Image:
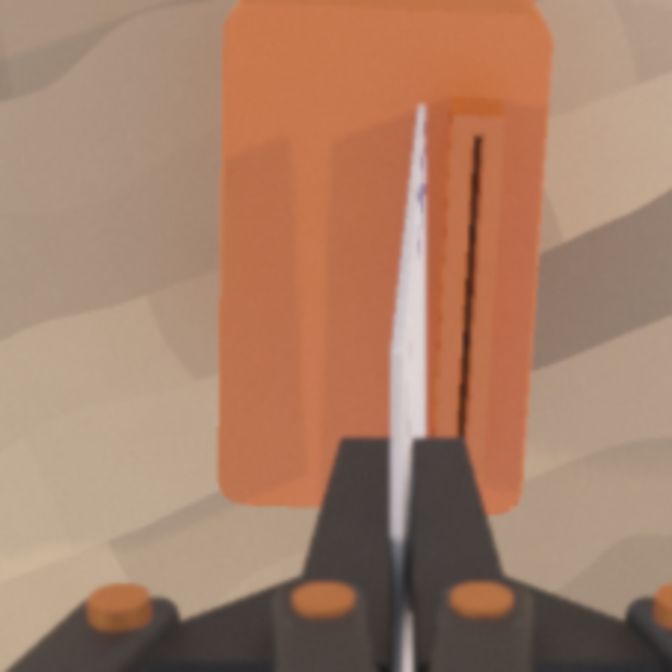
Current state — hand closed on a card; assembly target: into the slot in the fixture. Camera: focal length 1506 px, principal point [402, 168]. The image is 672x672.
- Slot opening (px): [467, 321]
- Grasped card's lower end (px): [421, 290]
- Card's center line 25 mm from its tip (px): [416, 359]
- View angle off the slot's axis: 21°
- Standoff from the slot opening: 1 mm
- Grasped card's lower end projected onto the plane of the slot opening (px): [421, 288]
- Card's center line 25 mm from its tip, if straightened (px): [423, 356]

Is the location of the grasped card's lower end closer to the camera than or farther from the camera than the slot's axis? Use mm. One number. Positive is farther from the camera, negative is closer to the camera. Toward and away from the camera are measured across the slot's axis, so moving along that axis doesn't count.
-5

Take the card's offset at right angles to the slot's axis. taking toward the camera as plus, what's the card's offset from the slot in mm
+5 mm

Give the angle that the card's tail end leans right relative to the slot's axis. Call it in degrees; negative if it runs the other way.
-2

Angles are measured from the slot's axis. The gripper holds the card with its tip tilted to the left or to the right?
The tip is tilted to the right.

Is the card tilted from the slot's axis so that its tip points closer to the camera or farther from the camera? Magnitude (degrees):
1° closer

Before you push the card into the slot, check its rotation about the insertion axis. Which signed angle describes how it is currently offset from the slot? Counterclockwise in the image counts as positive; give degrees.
+2°

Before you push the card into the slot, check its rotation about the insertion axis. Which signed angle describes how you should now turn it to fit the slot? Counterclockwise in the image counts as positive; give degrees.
-2°
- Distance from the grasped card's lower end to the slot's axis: 8 mm
